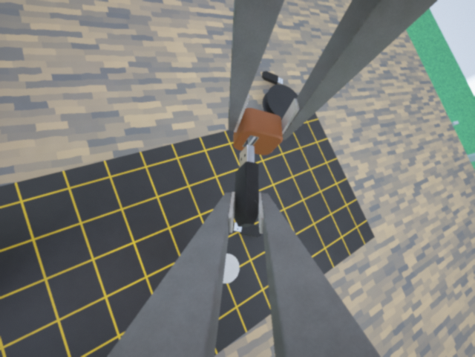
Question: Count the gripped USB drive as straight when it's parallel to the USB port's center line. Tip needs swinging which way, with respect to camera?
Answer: Away from the camera.

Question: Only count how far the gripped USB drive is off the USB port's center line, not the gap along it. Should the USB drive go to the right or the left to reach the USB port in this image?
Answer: The right

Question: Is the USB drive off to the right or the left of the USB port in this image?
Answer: The left

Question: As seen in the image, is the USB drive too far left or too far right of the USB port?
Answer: Too far left

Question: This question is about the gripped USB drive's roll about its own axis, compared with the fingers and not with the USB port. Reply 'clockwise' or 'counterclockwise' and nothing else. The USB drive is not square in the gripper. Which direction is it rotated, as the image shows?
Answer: clockwise
